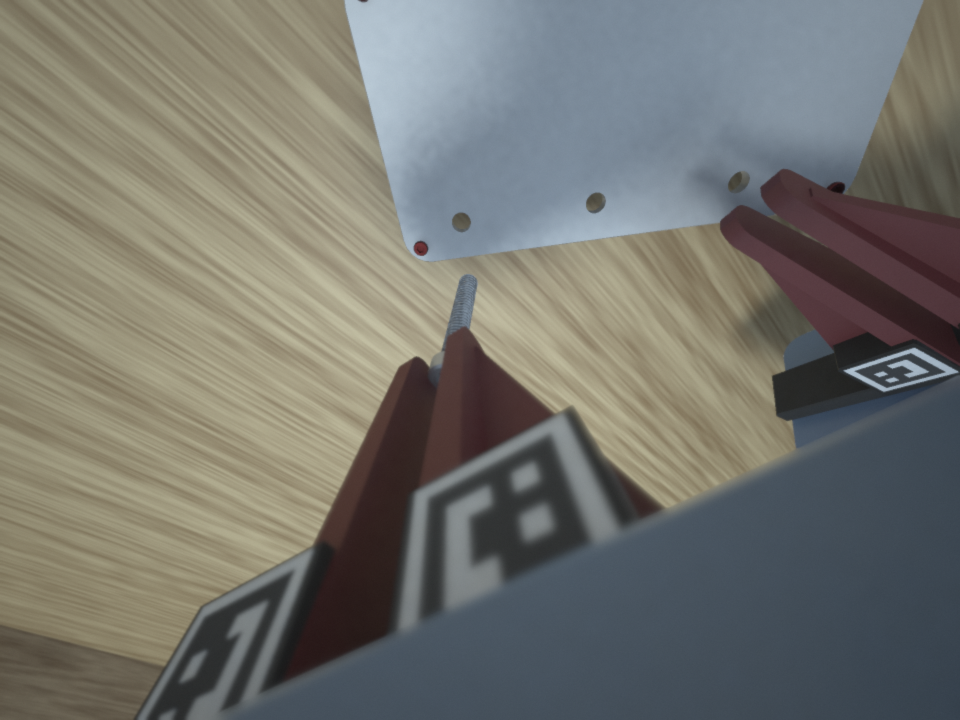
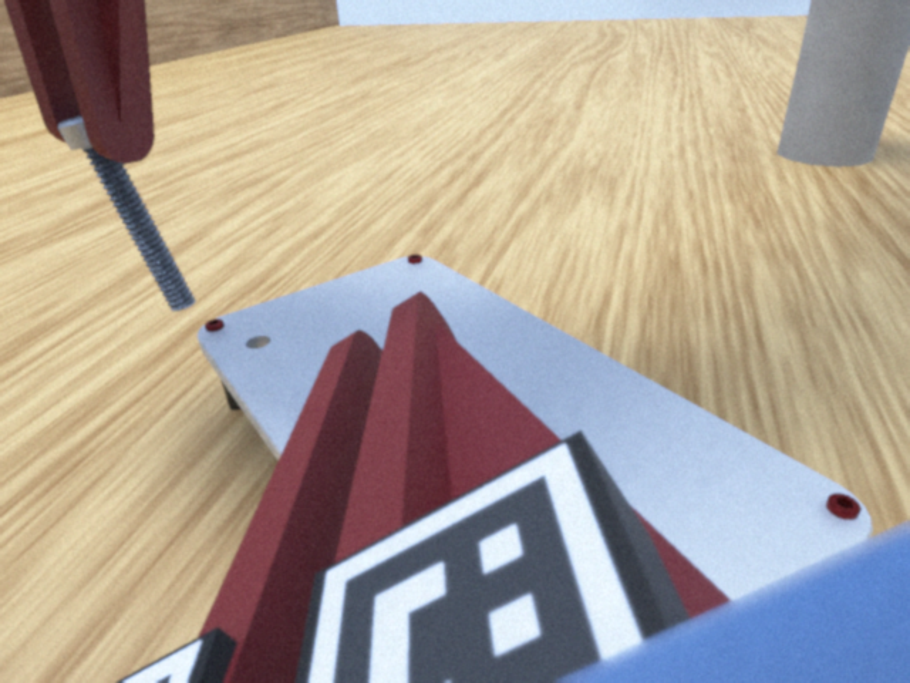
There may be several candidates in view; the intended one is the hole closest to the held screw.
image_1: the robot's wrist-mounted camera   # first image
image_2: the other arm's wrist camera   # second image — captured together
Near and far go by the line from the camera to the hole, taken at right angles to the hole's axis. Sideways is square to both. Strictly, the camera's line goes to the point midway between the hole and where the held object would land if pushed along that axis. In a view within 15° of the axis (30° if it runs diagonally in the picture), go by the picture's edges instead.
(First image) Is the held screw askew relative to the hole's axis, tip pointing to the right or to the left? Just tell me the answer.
right
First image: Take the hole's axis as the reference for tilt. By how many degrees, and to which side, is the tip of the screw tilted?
3.4° to the right
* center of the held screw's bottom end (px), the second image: (183, 305)
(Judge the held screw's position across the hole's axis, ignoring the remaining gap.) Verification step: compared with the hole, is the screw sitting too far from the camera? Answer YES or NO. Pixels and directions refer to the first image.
YES
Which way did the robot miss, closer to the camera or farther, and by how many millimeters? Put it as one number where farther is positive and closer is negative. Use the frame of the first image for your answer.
+13 mm
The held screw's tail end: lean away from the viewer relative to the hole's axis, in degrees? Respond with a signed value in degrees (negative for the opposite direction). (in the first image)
10.2
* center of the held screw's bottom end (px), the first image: (468, 281)
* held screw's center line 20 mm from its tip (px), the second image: (139, 224)
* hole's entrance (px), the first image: (461, 222)
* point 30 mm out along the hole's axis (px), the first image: (455, 250)
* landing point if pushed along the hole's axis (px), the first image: (470, 264)
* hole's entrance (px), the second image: (258, 342)
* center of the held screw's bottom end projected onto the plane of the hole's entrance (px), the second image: (202, 363)
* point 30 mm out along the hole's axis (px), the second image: (229, 230)
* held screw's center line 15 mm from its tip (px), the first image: (462, 310)
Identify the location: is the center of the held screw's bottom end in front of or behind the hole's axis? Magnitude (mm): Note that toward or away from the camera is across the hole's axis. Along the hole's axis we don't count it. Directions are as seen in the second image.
3 mm in front
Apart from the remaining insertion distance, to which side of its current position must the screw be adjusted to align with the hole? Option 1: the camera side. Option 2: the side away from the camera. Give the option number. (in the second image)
2
